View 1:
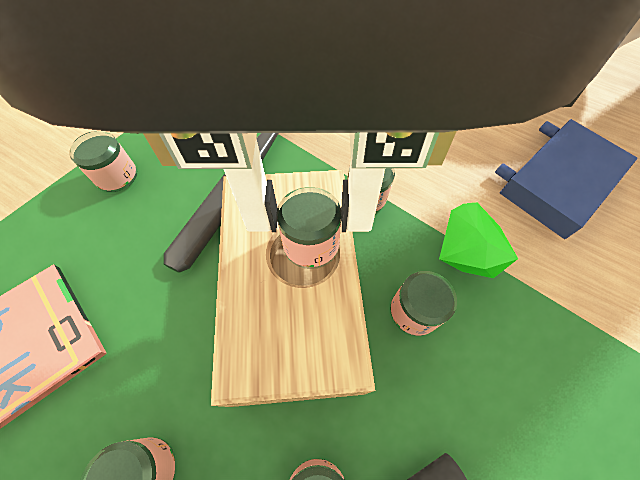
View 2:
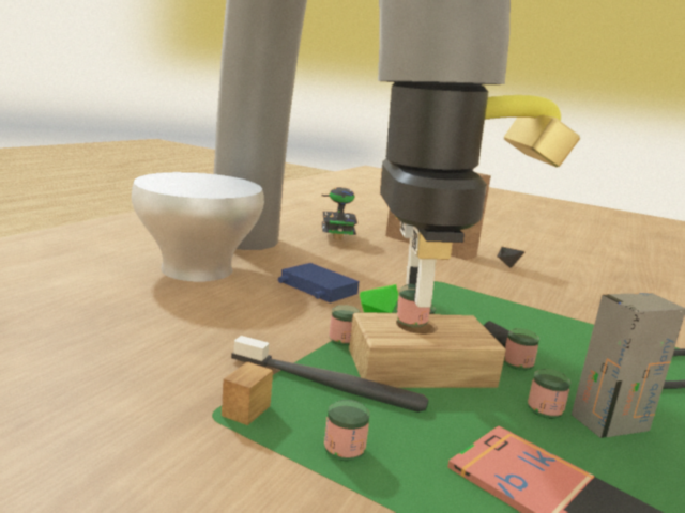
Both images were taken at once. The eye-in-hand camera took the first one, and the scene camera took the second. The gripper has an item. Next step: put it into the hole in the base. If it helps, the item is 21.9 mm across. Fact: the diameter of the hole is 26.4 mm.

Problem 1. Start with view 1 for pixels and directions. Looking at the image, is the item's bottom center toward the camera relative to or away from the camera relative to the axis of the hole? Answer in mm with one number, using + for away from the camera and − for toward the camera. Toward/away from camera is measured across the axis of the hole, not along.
+2

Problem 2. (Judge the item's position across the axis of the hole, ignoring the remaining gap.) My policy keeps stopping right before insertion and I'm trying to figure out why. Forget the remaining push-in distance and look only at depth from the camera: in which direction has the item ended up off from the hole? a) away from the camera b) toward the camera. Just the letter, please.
a

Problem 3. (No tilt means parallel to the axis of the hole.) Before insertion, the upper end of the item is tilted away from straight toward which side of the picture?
Left

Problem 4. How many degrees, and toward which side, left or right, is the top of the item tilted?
2 degrees, left

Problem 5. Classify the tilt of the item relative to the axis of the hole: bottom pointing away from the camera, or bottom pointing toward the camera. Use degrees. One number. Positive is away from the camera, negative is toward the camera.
-3
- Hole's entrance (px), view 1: (303, 252)
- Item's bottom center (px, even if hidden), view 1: (311, 246)
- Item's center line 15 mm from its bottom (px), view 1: (310, 225)
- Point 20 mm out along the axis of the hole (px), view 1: (301, 227)
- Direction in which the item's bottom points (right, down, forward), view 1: [0.01, 0.50, 0.87]
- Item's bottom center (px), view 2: (412, 322)
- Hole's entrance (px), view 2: (416, 325)
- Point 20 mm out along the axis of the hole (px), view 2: (420, 298)
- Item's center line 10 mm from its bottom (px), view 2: (413, 309)
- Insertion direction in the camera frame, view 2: [-0.10, 0.95, 0.30]
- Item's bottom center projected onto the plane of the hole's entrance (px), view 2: (412, 323)
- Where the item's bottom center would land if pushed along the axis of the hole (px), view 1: (311, 246)

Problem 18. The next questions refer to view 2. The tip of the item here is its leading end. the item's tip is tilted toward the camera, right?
no

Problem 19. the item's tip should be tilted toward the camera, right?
yes

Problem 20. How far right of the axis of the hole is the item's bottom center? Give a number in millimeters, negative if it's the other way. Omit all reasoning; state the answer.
-3

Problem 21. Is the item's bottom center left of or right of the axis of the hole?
Left
